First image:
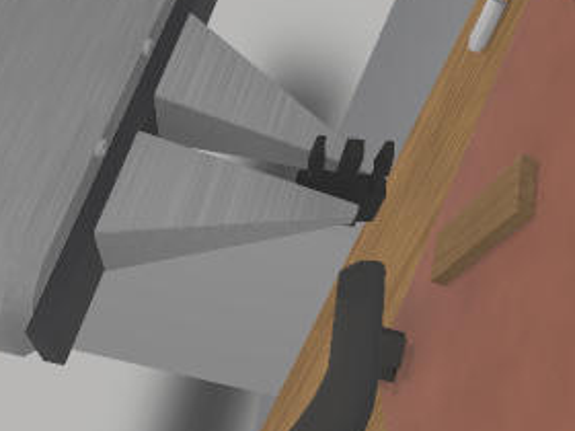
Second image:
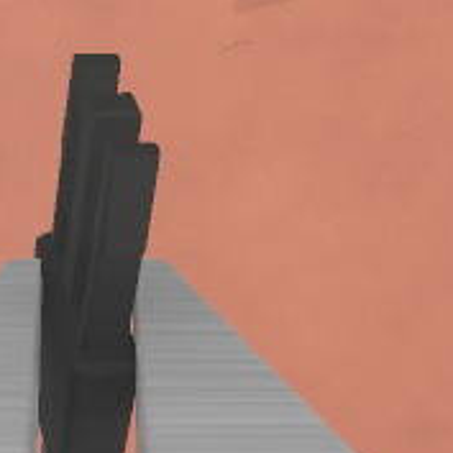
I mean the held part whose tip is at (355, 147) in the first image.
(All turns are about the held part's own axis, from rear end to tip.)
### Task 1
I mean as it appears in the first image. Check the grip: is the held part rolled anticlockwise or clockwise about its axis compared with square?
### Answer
Anticlockwise

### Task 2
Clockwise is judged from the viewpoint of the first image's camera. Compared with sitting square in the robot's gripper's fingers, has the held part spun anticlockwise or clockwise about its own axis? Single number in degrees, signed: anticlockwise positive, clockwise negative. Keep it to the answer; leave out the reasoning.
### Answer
12

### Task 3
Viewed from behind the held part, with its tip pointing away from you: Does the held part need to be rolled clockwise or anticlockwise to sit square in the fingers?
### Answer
Anticlockwise
